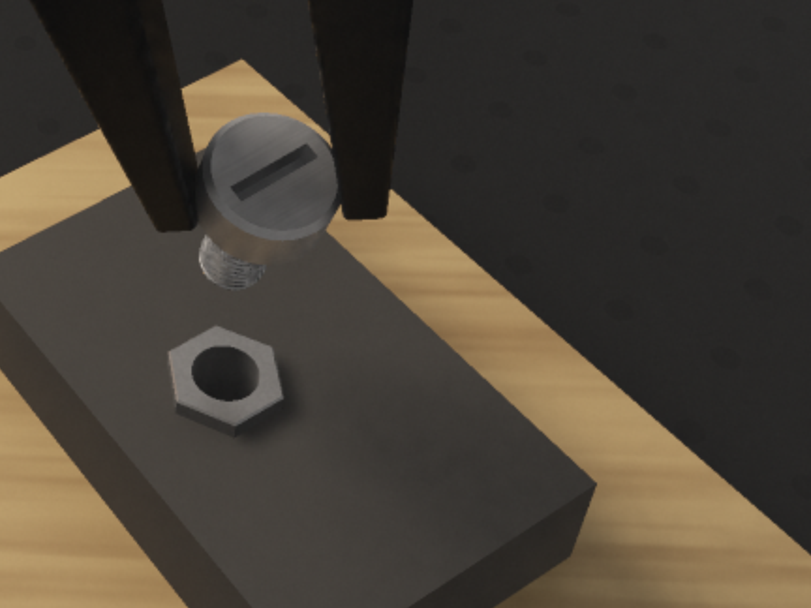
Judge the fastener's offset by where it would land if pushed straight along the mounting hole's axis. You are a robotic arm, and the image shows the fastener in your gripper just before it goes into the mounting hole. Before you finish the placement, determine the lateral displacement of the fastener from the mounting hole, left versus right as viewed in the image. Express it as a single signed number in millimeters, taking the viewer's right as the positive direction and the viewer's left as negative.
-1.0 mm
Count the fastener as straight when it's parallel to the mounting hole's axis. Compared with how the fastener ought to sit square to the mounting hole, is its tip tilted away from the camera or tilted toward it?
Away from the camera
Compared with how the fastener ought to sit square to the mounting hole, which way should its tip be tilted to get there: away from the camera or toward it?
Toward it
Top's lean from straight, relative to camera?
16° toward the camera.
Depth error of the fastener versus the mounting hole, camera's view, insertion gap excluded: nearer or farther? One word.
farther
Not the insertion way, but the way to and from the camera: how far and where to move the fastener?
6.3 mm closer to the camera
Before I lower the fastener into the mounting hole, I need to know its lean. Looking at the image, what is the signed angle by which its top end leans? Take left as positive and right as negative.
-8°
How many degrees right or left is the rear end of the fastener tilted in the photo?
8° right.
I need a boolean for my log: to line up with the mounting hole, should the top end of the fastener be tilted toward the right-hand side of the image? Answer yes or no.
no
